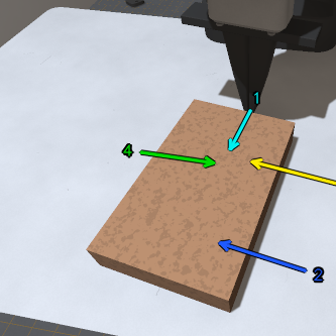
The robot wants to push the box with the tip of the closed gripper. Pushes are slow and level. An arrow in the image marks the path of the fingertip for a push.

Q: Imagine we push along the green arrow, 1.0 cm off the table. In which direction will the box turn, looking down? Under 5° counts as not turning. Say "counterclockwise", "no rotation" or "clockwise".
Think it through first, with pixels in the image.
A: The push goes from [141, 152] to [213, 162].
In the image, it goes mostly right.
The center of mass is at [208, 185].
The push's line passes above the center of mass.
Pushing right, above the center of mass, turns it clockwise.
Answer: clockwise
